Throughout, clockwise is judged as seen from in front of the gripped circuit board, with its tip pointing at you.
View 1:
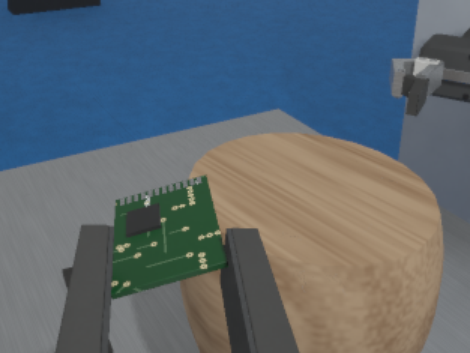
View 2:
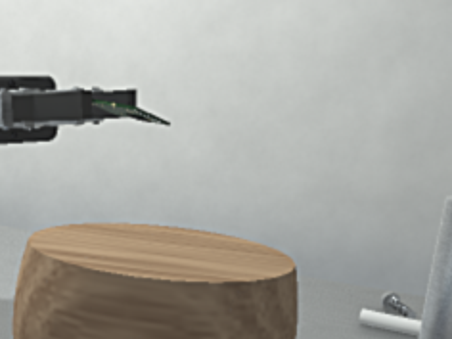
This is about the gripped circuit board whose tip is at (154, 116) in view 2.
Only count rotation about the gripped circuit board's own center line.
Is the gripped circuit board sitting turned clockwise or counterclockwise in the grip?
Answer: clockwise

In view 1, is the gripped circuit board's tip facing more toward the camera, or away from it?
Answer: away
